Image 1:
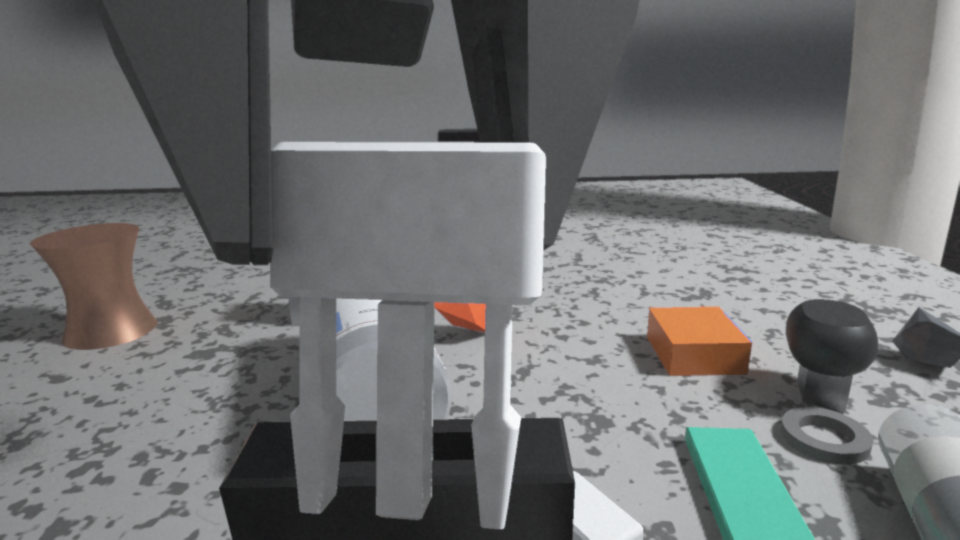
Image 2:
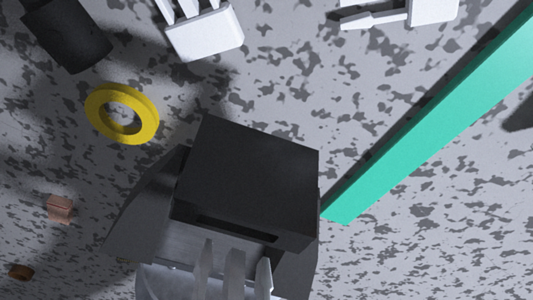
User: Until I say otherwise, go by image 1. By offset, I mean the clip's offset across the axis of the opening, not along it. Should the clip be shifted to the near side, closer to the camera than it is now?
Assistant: No

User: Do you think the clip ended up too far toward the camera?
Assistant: Yes

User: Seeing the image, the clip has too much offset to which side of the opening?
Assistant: The right

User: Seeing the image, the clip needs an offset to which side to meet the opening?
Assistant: The left

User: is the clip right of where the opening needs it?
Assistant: yes

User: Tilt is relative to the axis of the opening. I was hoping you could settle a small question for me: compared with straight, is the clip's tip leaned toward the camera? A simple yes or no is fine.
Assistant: Yes

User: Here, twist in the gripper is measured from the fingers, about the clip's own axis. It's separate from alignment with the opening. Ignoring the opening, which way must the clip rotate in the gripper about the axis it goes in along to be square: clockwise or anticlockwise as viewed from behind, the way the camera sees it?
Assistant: anticlockwise

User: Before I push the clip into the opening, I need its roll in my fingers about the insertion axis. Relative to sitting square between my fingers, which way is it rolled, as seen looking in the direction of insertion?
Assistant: Clockwise

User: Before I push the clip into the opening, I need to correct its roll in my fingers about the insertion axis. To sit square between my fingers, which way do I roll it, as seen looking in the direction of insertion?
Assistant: Counterclockwise

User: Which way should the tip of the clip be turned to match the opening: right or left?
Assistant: Right

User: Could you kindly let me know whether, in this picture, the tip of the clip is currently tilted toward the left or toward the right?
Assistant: The tip is tilted toward the left.

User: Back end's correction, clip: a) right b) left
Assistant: b

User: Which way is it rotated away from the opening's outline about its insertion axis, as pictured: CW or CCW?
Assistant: CW

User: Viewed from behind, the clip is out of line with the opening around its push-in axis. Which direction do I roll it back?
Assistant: Counterclockwise
